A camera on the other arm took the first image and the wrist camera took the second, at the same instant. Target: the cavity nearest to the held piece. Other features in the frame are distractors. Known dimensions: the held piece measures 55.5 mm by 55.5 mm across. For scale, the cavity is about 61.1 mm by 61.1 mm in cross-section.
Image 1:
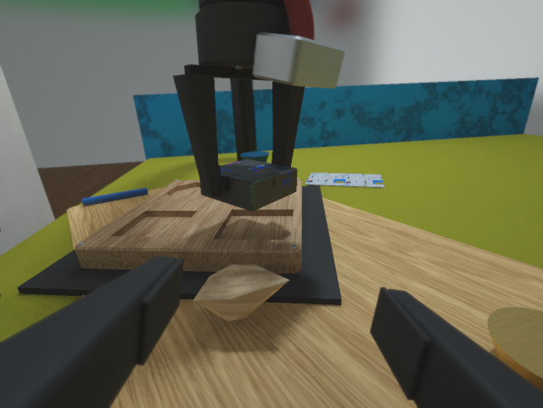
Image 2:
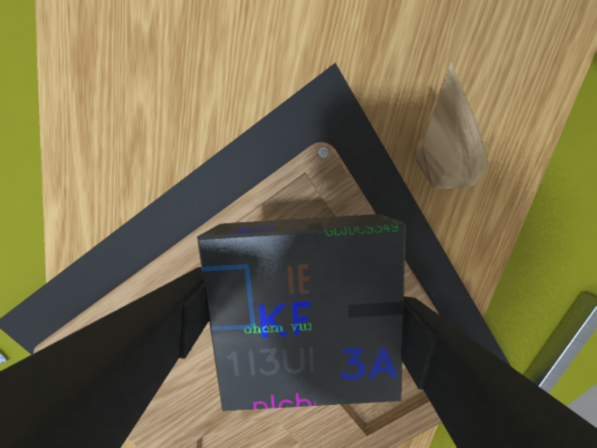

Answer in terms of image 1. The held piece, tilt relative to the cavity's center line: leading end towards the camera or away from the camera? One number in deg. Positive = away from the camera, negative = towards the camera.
1

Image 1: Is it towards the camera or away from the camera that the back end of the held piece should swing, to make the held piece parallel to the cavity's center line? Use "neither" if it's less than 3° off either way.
neither

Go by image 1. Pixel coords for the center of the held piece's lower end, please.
[249, 193]

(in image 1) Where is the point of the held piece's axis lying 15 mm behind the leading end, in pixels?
[249, 176]

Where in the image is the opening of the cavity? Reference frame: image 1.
[257, 222]

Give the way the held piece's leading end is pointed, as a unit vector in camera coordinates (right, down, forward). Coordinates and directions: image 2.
[0.00, -0.18, 0.98]

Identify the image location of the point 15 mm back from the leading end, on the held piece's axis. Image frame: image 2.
[306, 314]

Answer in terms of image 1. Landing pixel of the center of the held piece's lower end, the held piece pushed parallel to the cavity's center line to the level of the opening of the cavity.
[252, 224]

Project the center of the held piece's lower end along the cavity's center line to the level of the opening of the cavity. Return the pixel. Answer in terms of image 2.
[301, 262]

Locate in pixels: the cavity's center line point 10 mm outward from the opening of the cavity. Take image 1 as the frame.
[256, 212]

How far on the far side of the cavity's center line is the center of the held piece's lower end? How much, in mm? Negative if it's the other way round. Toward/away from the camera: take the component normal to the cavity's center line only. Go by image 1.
-3.5

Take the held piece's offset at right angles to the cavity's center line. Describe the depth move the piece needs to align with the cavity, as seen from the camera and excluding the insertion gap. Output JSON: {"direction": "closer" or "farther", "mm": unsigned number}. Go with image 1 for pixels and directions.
{"direction": "farther", "mm": 3.5}

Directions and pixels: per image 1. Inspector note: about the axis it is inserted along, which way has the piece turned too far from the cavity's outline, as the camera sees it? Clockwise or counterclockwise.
clockwise

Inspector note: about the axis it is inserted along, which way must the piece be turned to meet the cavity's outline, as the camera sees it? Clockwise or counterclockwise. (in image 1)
counterclockwise

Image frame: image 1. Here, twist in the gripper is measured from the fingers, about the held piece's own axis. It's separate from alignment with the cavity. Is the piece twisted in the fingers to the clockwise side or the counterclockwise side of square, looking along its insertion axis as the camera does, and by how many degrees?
the counterclockwise side, 12 degrees

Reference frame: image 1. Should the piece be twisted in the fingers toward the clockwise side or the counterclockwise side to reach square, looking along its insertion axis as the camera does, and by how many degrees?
the clockwise side, 12 degrees

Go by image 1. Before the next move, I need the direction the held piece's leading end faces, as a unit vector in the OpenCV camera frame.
[-0.01, 0.93, 0.36]

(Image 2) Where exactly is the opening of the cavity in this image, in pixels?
[289, 261]

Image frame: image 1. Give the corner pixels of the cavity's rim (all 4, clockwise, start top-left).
[231, 209], [293, 209], [290, 240], [212, 239]

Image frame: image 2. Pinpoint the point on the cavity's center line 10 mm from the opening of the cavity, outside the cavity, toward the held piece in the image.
[289, 269]

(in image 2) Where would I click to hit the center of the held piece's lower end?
[304, 291]

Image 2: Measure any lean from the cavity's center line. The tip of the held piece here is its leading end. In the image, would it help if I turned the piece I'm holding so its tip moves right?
No

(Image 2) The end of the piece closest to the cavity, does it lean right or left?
It leans right.
